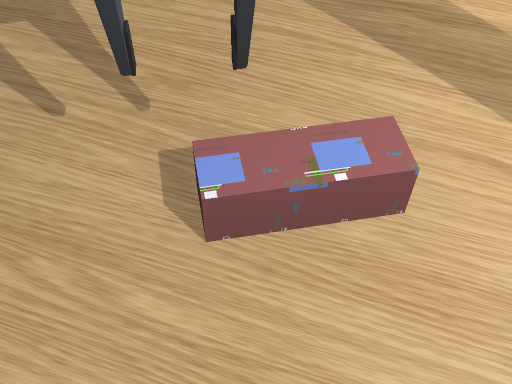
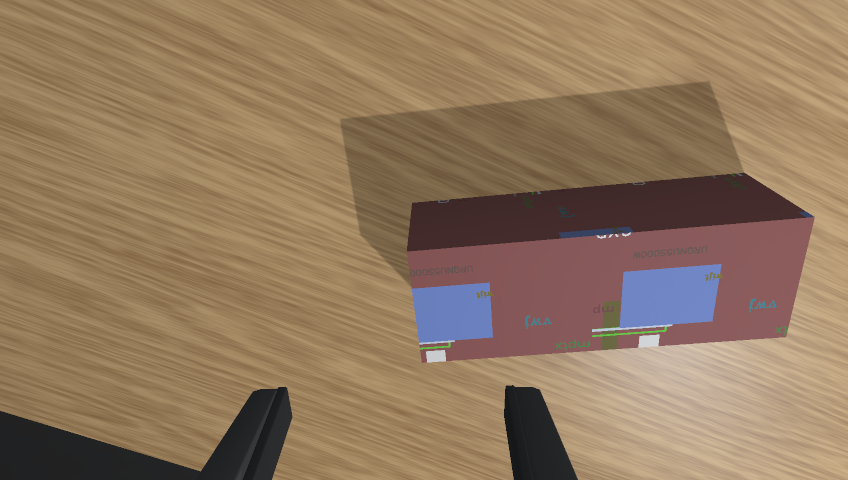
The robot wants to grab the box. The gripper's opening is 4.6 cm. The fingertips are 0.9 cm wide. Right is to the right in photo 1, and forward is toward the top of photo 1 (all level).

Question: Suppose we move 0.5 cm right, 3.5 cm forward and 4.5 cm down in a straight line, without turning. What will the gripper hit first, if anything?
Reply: Nothing
